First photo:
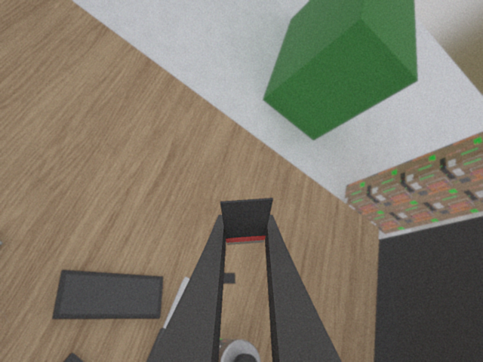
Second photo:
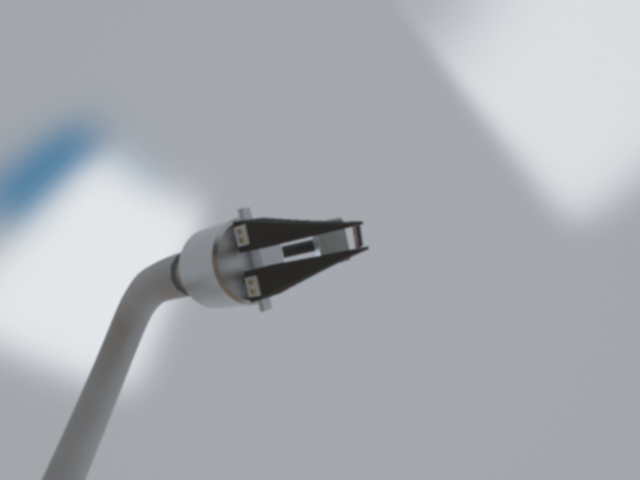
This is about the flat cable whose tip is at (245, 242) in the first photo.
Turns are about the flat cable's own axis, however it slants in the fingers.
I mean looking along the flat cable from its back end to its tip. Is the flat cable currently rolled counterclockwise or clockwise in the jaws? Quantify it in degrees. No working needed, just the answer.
counterclockwise, 5 degrees

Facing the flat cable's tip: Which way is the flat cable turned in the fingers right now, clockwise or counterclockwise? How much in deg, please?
clockwise, 5 degrees

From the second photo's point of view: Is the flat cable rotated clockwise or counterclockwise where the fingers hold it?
clockwise
